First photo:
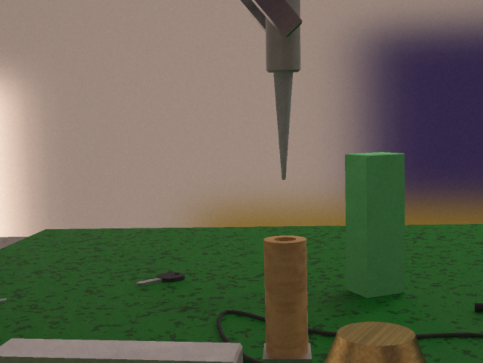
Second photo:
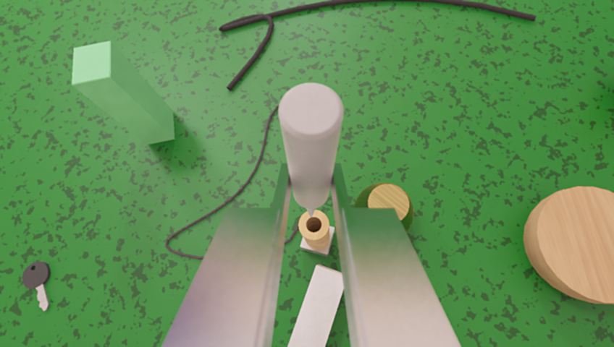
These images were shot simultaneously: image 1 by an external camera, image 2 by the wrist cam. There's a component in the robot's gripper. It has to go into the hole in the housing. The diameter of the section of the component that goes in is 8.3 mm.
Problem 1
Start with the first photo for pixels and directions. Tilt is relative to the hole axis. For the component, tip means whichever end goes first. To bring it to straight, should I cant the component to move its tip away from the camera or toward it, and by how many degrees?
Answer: Tip toward the camera, 4°

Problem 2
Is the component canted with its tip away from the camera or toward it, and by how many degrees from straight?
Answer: Tip away from the camera, 4°
